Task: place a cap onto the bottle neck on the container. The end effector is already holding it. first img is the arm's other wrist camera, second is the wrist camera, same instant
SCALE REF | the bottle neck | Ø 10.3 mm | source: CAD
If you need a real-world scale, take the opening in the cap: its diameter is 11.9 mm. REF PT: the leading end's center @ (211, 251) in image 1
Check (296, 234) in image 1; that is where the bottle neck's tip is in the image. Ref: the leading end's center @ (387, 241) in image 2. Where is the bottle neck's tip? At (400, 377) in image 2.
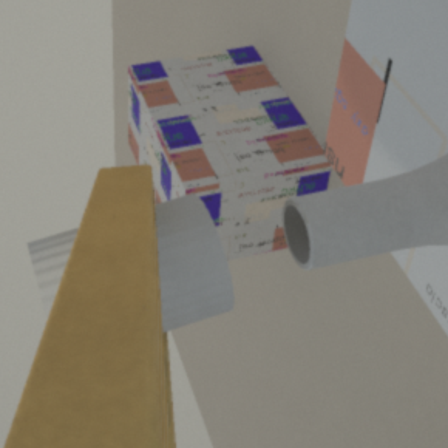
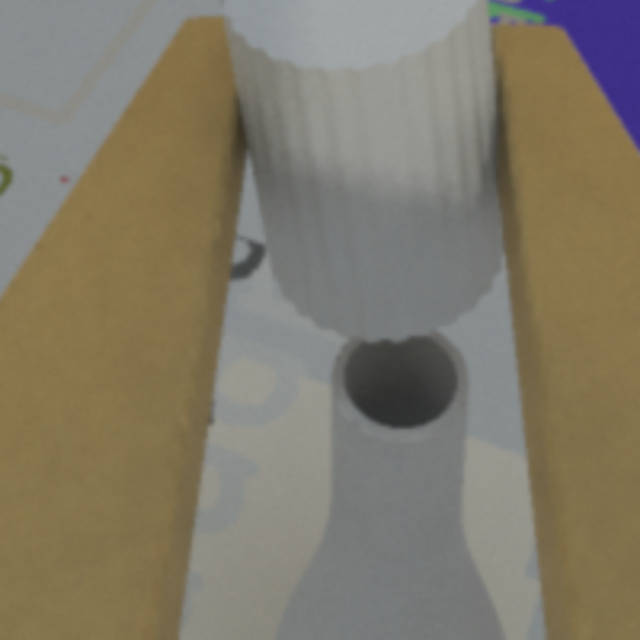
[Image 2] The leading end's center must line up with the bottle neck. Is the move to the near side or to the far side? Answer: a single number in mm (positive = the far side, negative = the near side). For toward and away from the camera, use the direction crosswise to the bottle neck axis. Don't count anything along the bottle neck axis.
-2.3
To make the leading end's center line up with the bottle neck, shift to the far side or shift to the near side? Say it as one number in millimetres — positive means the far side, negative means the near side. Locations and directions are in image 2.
-2.3
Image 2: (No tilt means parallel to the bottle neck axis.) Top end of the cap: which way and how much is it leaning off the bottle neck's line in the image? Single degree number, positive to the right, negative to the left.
-6°
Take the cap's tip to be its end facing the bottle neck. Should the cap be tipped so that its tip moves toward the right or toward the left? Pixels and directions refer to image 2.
Its tip should move toward the left.
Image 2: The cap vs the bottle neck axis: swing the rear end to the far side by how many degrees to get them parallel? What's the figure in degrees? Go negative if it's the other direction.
0
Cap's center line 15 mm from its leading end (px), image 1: (110, 282)
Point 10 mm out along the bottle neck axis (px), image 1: (230, 248)
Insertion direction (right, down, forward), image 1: [0.97, -0.16, 0.18]
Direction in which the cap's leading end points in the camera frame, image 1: [0.96, -0.26, 0.14]
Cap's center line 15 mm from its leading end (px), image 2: (366, 87)
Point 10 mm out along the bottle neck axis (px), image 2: (403, 287)
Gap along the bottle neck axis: 12.1 mm
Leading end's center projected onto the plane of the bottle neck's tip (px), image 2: (384, 350)
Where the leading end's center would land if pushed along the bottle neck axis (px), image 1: (290, 234)
